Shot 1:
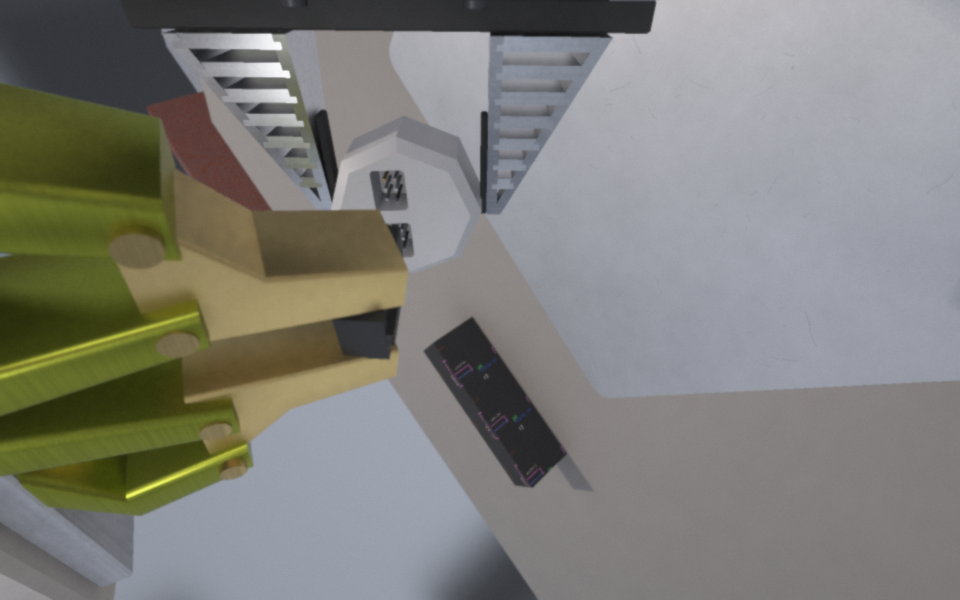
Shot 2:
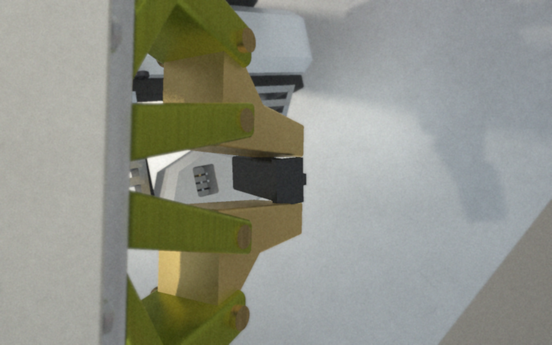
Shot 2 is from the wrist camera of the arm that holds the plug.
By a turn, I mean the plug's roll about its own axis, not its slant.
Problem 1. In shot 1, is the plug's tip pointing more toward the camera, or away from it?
Away
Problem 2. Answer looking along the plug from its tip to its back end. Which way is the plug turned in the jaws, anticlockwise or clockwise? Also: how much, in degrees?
7° clockwise
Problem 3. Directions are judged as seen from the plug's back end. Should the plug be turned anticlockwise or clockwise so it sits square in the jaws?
Clockwise
